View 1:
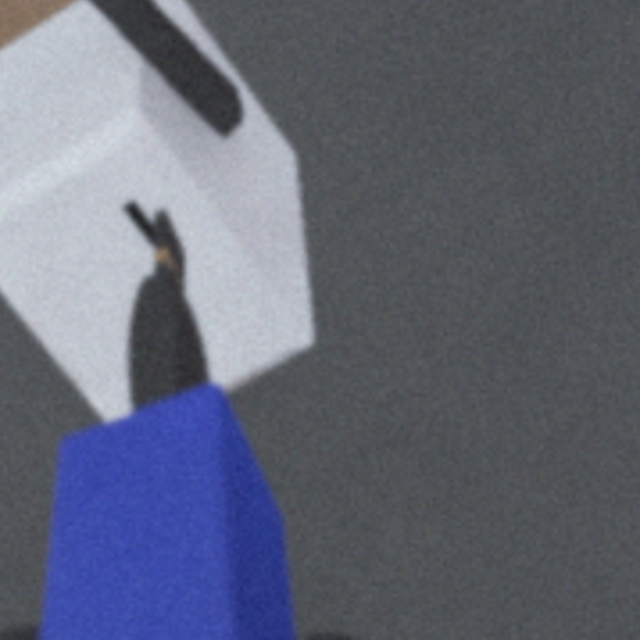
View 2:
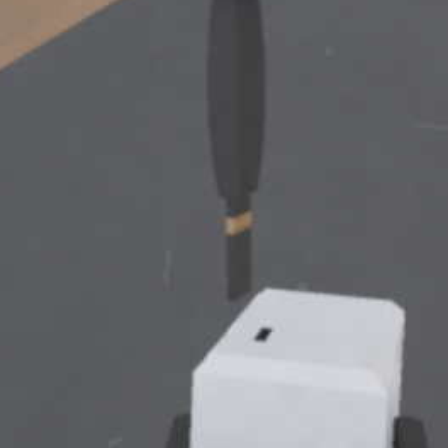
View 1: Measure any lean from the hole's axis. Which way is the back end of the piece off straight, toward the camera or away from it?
Toward the camera, by 3°.
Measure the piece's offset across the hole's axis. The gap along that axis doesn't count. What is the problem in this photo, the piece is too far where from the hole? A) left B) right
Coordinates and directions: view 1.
B
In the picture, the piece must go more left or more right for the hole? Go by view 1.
More left
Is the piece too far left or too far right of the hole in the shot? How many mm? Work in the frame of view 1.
Right, 2.3 mm
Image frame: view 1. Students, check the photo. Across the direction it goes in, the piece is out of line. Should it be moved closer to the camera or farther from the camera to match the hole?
Farther
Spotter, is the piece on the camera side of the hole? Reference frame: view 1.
Yes
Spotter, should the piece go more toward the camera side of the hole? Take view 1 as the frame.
No
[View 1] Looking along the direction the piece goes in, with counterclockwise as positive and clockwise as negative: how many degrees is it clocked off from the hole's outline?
-12°
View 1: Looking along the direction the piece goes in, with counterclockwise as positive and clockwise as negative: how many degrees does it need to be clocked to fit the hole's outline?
12°
